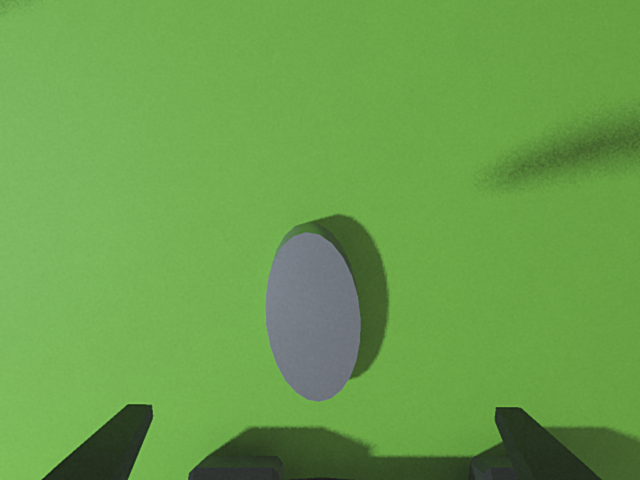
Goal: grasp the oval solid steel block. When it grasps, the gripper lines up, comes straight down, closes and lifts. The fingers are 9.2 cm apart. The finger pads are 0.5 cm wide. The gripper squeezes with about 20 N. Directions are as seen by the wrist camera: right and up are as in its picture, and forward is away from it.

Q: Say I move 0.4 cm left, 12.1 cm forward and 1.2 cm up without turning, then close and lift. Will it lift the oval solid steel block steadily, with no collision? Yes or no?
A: Yes

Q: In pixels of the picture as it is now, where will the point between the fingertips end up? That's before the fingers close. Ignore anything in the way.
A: (314, 311)
